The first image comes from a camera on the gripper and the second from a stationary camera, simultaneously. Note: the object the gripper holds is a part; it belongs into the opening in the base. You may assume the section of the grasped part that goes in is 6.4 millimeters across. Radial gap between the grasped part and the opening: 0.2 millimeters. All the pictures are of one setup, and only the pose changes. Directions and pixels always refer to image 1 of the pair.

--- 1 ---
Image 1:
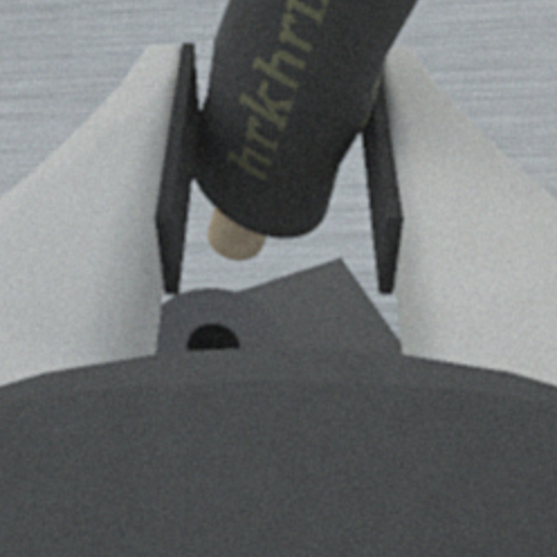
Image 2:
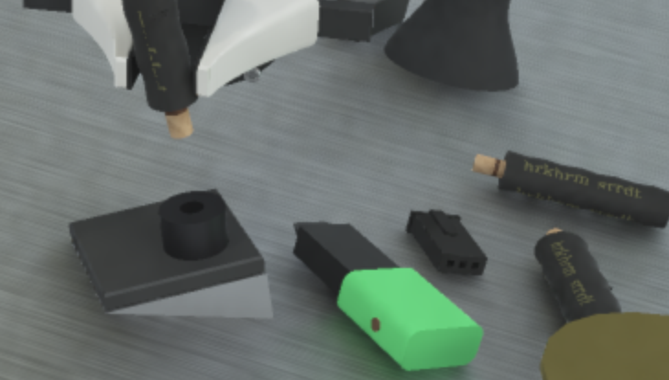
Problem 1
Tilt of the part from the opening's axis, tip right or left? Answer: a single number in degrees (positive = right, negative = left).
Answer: -7.3

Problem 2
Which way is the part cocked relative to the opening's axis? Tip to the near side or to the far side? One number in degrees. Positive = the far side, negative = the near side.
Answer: 0.2

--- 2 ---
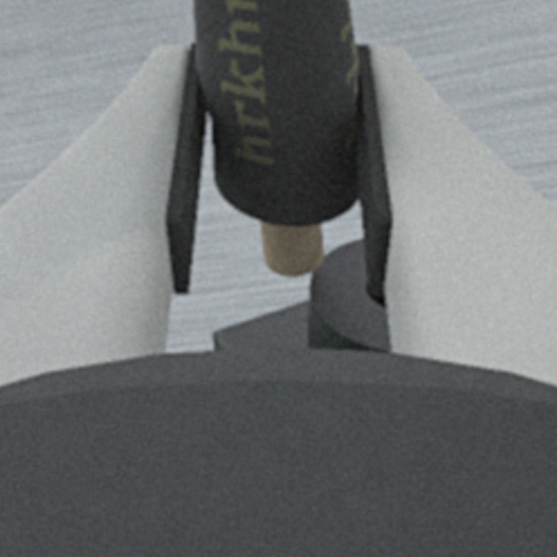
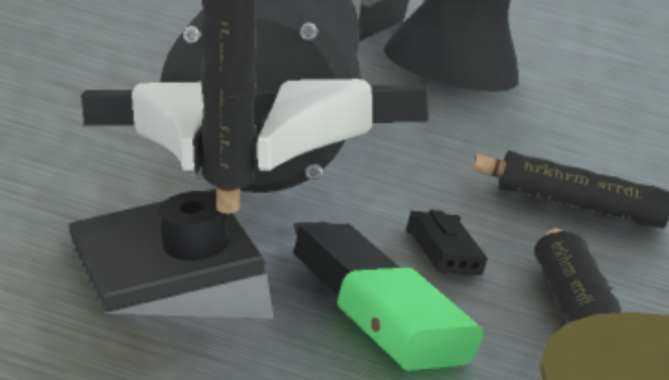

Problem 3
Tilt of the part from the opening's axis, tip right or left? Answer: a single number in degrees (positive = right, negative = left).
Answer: 4.9

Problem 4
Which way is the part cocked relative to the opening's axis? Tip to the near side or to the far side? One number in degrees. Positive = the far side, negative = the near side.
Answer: 1.7
